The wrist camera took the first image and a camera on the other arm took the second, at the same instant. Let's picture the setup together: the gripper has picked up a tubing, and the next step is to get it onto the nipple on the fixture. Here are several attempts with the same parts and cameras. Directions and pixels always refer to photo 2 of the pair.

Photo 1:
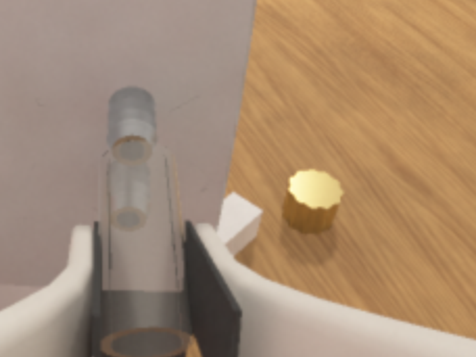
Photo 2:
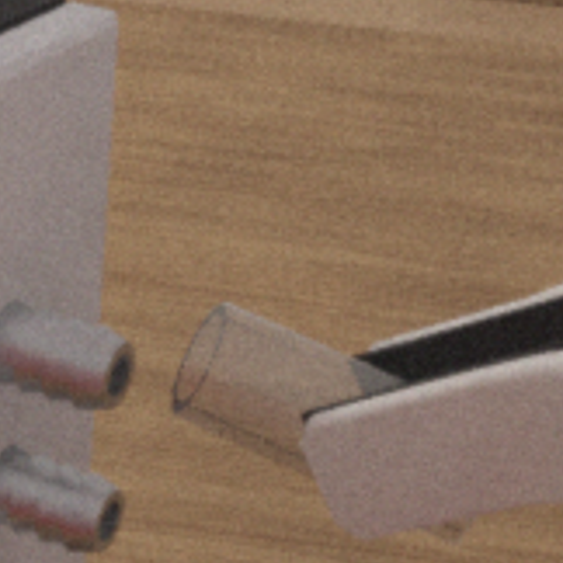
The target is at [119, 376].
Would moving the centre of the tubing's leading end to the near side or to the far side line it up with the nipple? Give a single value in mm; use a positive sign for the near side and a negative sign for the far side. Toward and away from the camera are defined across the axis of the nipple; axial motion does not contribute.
-1.6
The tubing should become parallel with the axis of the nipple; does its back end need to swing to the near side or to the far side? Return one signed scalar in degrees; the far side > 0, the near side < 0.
-7
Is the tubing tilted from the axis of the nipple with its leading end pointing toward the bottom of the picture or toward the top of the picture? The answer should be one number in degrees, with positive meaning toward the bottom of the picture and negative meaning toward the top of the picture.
-7
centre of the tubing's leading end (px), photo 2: [199, 358]
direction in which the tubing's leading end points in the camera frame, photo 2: [-0.87, -0.42, 0.26]

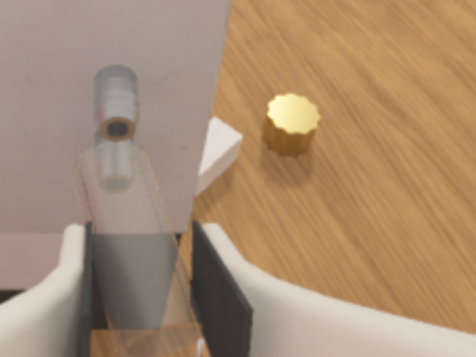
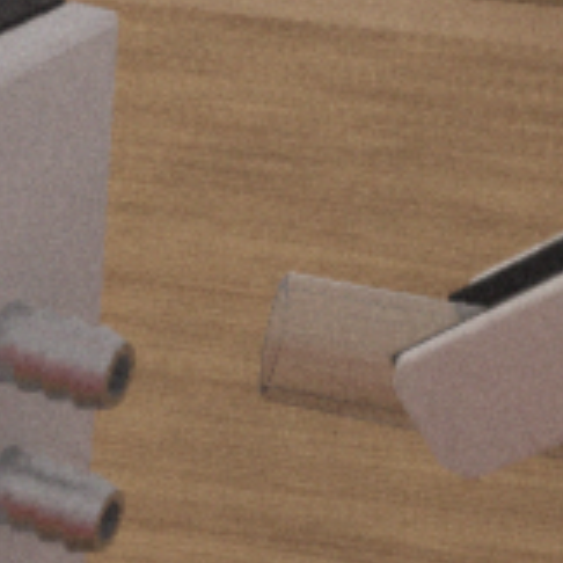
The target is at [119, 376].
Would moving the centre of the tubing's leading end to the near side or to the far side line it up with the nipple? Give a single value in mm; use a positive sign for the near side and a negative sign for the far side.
-6.8
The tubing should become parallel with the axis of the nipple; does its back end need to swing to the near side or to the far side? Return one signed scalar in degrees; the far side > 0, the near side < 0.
-11
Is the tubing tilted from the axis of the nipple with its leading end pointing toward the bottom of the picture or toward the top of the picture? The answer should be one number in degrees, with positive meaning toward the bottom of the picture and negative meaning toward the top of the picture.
5
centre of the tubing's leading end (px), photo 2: [273, 336]
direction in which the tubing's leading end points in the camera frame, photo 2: [-0.96, -0.21, 0.21]

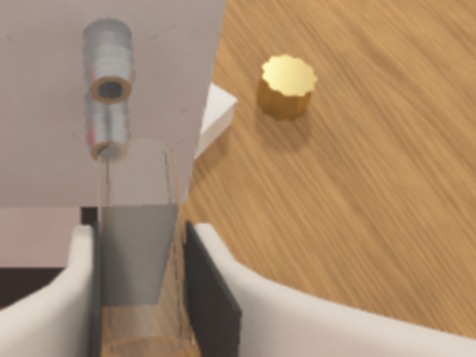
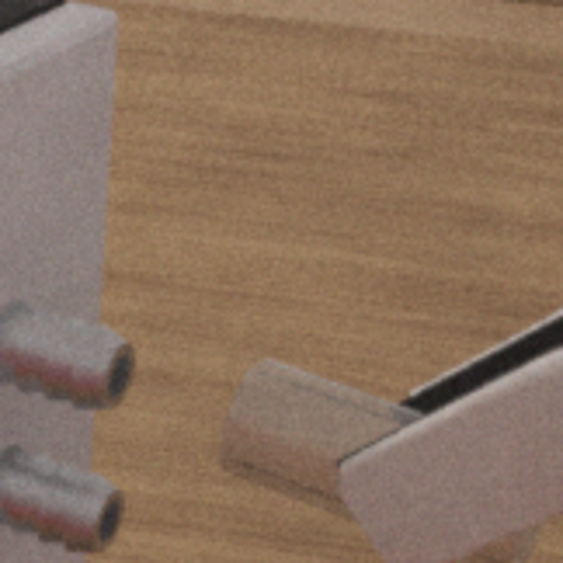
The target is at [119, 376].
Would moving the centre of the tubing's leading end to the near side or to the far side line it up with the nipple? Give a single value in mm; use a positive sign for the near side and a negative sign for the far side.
4.1
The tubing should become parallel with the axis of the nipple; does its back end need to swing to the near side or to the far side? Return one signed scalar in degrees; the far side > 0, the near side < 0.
0
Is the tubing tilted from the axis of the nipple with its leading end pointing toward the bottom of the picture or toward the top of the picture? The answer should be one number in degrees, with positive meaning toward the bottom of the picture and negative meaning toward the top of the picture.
-3
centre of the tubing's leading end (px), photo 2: [246, 415]
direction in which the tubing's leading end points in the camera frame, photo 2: [-0.86, -0.35, 0.38]

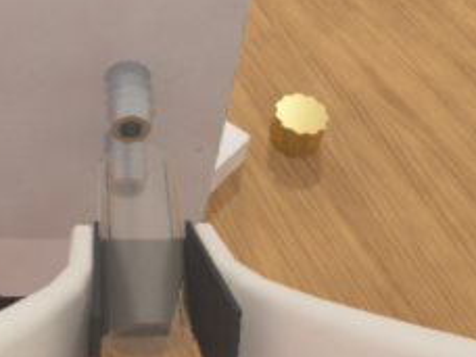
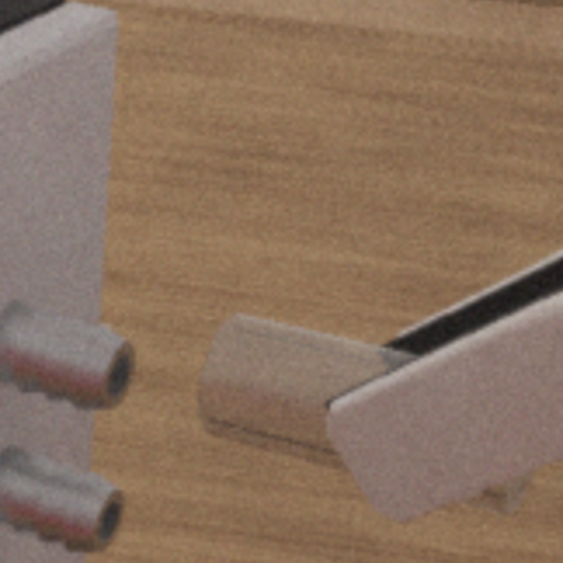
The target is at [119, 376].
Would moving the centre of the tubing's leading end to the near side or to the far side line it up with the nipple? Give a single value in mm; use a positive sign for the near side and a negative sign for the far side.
-1.6
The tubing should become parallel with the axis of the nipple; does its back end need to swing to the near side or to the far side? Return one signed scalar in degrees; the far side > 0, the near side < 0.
1
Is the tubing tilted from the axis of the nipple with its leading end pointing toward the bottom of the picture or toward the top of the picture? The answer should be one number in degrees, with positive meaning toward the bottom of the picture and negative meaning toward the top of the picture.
2
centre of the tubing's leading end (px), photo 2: [223, 374]
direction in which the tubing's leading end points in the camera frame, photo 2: [-0.88, -0.26, 0.41]

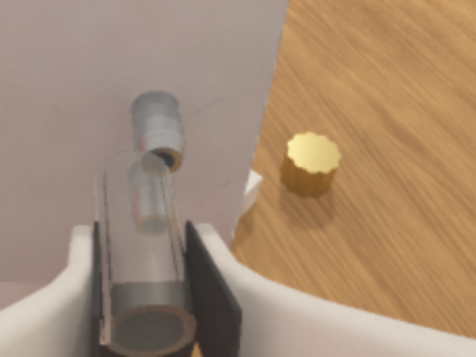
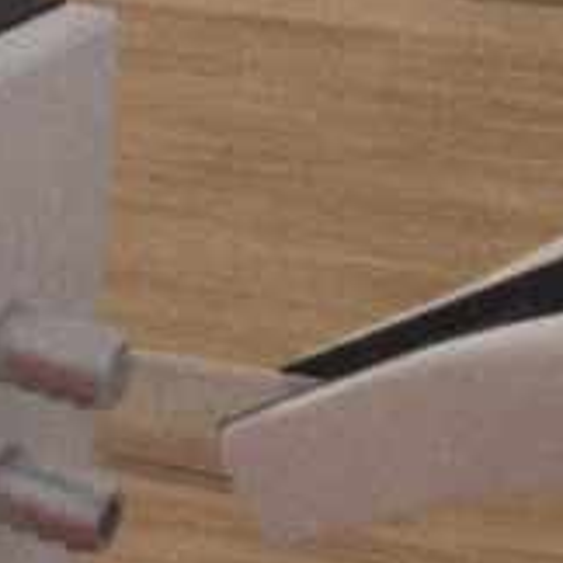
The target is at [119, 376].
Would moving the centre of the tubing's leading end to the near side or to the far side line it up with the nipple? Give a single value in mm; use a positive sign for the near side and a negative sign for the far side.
-4.0
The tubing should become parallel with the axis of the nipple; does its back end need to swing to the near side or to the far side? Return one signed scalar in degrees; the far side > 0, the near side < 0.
3
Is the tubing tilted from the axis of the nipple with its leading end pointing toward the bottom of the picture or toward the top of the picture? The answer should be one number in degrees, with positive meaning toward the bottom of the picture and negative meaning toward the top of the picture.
7
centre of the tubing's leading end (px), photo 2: [119, 410]
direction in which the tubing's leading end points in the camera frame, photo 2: [-0.88, -0.18, 0.44]

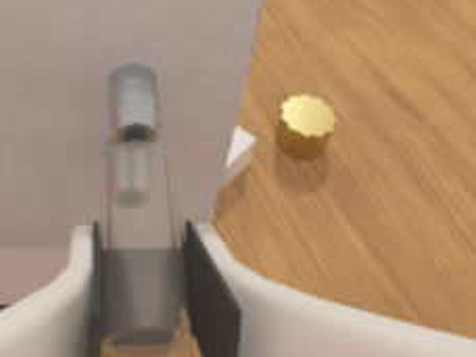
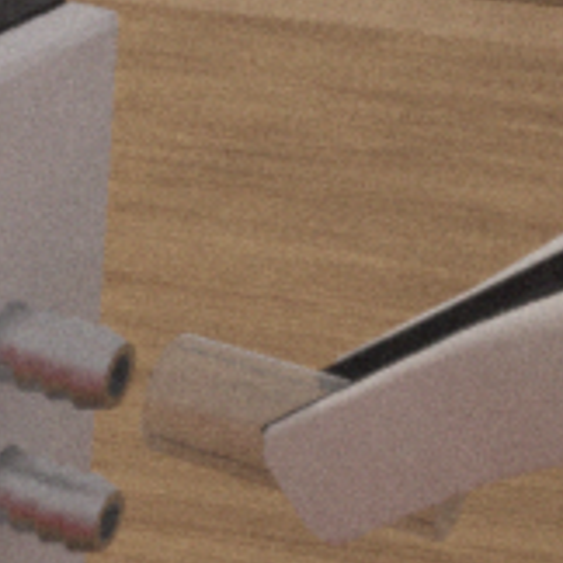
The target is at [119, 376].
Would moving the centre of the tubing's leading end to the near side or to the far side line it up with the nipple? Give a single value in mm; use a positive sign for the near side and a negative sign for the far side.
0.0
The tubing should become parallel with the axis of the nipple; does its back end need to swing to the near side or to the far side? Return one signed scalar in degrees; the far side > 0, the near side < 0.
0
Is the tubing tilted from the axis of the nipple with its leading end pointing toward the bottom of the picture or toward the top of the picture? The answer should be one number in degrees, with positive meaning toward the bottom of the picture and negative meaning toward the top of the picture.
0
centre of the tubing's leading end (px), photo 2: [168, 391]
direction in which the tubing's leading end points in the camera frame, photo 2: [-0.87, -0.30, 0.39]
